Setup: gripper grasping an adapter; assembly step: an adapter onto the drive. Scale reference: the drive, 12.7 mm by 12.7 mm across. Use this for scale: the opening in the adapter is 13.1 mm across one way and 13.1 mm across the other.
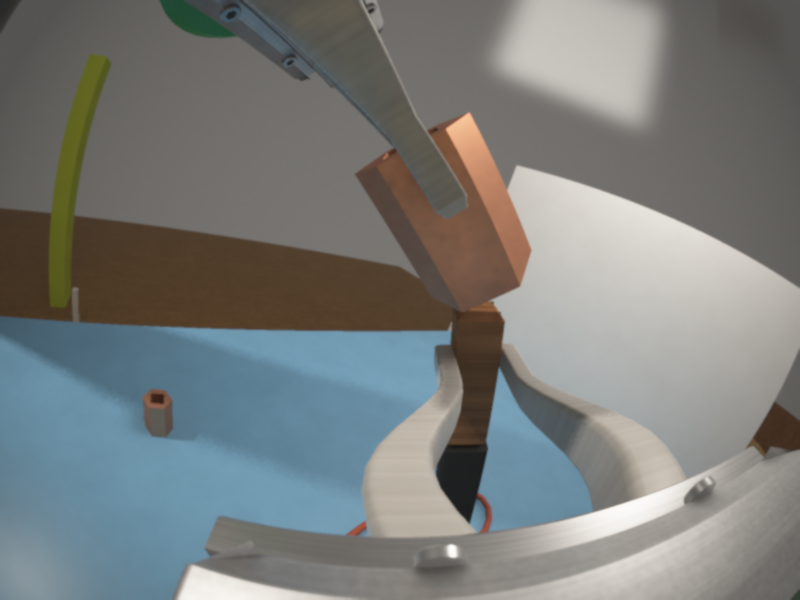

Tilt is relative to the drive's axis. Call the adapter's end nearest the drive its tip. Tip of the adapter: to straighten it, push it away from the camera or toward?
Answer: Toward
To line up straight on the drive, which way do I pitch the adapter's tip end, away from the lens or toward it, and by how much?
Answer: Toward the lens, 21°
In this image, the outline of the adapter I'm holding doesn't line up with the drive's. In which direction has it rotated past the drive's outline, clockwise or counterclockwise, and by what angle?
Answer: Clockwise, 2°.
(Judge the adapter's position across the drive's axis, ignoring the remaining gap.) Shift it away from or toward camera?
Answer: Away
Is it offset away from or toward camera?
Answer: Toward
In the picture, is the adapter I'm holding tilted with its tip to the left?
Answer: No
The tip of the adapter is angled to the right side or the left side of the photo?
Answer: It is angled to the right side.
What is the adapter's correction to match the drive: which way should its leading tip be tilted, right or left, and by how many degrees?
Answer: Left, 26 degrees
